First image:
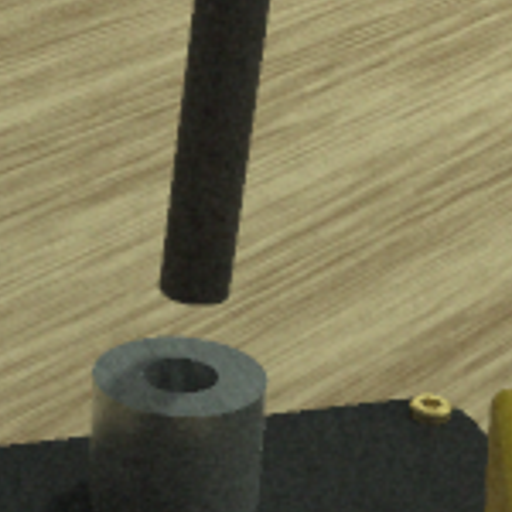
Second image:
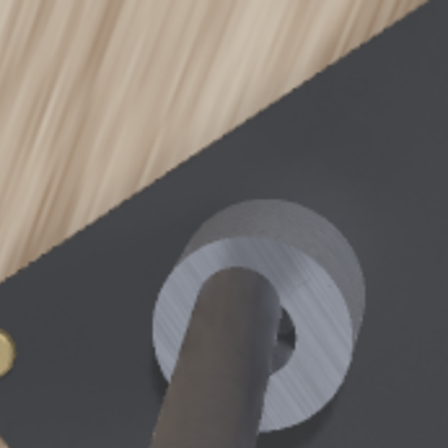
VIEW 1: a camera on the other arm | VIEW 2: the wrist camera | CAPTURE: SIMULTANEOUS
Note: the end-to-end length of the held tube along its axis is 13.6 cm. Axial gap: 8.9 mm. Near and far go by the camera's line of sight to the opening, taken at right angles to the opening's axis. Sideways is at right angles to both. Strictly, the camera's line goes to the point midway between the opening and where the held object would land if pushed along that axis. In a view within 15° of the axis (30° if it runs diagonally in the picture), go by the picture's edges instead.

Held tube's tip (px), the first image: [194, 290]
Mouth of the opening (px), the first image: [180, 375]
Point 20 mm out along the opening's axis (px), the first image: [189, 221]
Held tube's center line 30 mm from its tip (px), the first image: [224, 54]
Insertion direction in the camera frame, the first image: [-0.07, 0.90, 0.43]
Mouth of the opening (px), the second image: [252, 335]
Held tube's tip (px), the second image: [238, 309]
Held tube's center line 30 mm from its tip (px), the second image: [214, 401]
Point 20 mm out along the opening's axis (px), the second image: [226, 395]
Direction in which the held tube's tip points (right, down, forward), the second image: [-0.02, -0.44, 0.90]
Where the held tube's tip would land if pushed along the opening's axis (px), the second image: [249, 285]
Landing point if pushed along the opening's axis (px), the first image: [190, 356]
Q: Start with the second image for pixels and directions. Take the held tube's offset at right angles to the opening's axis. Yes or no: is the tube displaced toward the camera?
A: Yes
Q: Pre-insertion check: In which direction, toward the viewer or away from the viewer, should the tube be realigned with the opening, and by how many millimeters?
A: Away from the viewer, 4.8 mm
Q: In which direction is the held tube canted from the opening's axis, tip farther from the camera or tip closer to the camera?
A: Farther
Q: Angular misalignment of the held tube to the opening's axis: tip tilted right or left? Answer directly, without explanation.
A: Left
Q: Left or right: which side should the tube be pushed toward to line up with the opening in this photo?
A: right
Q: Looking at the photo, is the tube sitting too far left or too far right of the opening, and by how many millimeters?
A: Too far left, 2.4 mm
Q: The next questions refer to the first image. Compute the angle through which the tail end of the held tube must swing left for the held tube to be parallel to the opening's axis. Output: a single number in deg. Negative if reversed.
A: +3
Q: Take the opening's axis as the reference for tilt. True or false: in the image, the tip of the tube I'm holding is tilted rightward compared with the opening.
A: False
